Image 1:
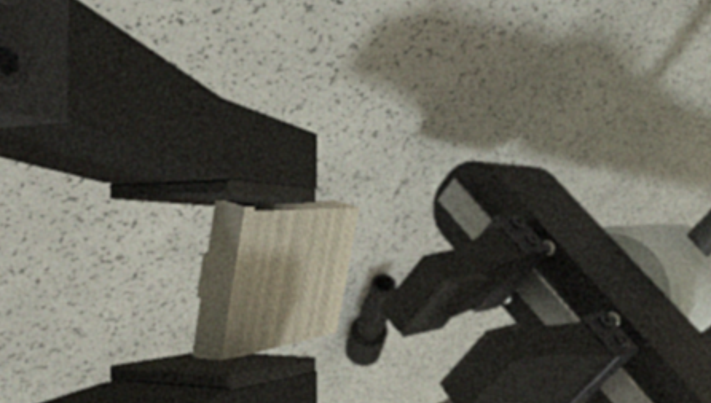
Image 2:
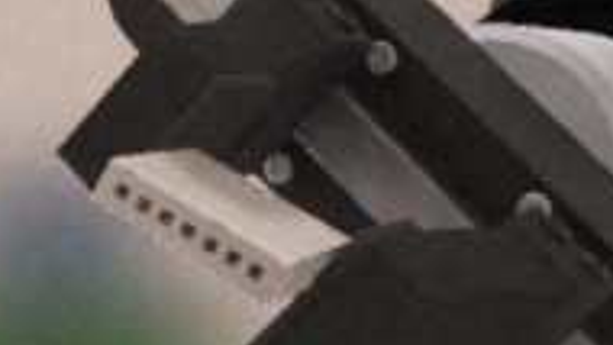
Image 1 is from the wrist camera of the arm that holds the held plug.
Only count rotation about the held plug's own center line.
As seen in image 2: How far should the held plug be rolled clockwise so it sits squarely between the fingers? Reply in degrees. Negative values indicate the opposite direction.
+15.5

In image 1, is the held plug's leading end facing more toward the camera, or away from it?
away
